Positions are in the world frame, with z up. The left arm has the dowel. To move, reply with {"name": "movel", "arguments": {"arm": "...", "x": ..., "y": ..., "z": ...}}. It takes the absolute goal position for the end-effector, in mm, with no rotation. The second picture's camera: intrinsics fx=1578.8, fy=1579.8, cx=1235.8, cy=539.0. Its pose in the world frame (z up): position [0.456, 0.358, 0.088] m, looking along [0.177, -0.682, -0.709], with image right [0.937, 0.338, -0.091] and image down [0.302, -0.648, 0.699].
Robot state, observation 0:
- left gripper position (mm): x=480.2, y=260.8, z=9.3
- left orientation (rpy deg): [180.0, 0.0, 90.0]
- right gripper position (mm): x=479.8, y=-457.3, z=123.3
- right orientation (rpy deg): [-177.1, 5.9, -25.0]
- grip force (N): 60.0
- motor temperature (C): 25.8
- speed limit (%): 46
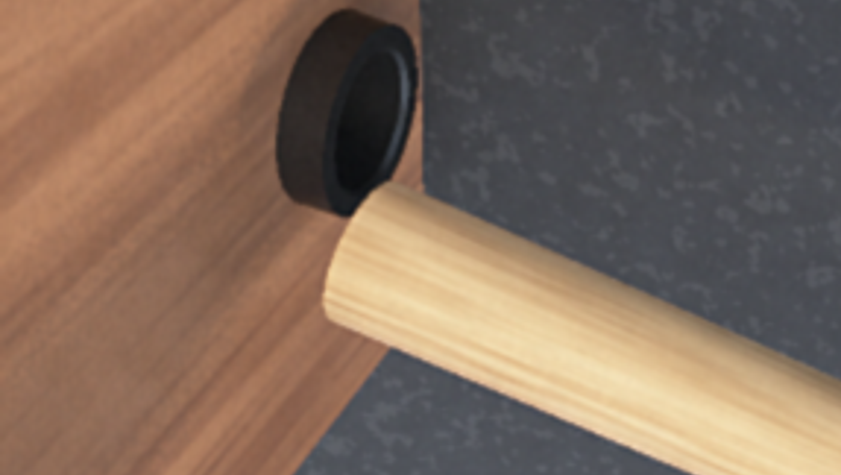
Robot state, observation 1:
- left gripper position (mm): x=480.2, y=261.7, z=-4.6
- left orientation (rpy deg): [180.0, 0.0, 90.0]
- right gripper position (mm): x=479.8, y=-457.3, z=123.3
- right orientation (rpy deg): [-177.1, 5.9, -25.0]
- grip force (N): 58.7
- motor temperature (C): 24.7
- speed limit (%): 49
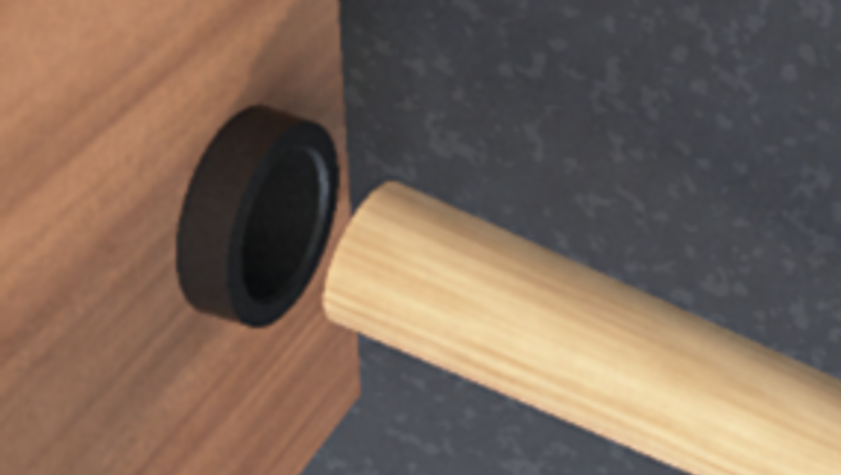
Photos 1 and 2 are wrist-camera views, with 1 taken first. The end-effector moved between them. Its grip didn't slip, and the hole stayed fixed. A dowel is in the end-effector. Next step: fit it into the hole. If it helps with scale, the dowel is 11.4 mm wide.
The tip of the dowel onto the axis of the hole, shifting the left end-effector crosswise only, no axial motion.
{"name": "movel", "arguments": {"arm": "left", "x": 480.2, "y": 259.2, "z": -7.1}}
